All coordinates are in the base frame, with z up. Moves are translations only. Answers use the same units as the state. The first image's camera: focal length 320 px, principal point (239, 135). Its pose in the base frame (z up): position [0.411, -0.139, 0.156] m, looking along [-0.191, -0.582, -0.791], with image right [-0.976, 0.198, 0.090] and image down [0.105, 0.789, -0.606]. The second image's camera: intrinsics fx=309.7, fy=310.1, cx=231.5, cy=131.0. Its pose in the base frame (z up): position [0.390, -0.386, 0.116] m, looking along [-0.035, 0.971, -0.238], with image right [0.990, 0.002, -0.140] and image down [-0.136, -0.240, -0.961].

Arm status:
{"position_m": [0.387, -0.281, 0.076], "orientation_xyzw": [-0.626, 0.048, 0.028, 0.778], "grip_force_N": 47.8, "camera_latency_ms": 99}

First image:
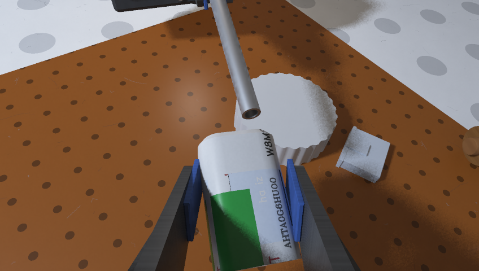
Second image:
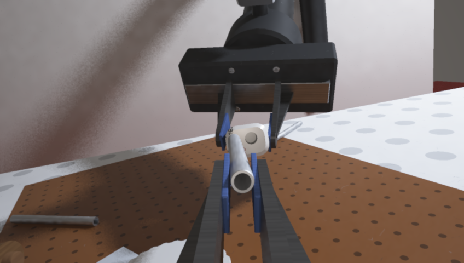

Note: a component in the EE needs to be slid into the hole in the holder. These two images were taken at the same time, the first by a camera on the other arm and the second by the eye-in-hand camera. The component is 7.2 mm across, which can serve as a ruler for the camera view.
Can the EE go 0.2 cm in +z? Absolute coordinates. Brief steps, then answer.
Now at [0.387, -0.281, 0.076]
Move by [0.000, 0.000, 0.002]
x: 0.387 + 0.000 = 0.387
y: -0.281 + 0.000 = -0.281
z: 0.076 + 0.002 = 0.078
So: [0.387, -0.281, 0.078]
